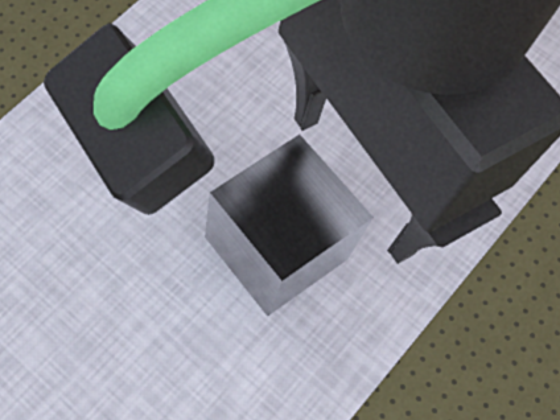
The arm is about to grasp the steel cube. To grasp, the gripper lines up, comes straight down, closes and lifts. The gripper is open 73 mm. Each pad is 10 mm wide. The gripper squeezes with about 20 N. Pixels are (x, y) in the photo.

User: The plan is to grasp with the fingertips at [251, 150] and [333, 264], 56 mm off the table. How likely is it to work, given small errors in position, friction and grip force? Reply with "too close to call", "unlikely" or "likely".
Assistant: too close to call
